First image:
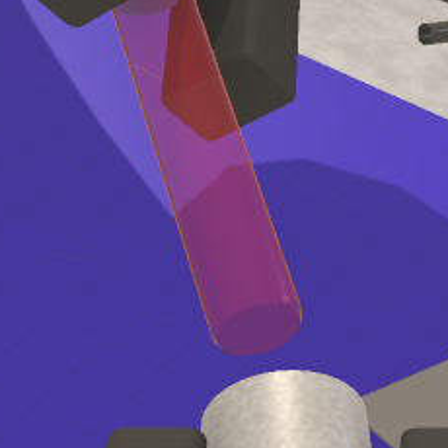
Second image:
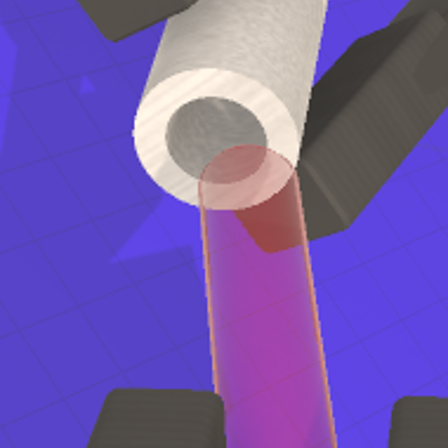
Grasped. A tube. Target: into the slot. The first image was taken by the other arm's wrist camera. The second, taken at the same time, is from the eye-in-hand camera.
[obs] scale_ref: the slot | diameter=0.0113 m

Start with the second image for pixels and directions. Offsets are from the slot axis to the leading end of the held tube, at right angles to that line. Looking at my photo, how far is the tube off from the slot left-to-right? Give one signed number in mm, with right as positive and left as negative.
+4 mm
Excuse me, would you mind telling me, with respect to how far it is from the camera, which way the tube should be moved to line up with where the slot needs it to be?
Farther from the camera
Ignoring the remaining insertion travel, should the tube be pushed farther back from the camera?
Yes.
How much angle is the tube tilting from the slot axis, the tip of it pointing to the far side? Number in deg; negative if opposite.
-2
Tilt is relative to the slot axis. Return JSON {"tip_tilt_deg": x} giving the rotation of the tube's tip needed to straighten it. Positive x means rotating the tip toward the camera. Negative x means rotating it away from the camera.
{"tip_tilt_deg": -2}
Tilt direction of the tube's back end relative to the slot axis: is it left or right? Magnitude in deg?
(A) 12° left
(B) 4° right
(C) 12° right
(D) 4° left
C
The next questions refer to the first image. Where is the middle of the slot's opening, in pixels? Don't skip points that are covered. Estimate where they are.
(284, 422)
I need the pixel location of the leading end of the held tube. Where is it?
(259, 329)
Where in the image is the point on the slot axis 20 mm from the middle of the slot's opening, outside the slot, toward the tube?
(270, 288)
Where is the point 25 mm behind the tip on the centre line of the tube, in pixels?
(205, 165)
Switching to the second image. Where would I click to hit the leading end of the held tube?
(248, 181)
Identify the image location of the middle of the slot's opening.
(216, 141)
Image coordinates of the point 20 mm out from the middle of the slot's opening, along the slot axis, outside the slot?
(190, 242)
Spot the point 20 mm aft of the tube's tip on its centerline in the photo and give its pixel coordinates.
(262, 303)
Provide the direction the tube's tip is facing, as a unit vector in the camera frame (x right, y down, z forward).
[-0.18, -0.66, 0.73]
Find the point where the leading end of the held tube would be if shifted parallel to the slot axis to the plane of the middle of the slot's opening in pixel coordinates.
(258, 133)
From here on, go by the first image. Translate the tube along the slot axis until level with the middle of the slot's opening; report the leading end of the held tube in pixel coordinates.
(265, 398)
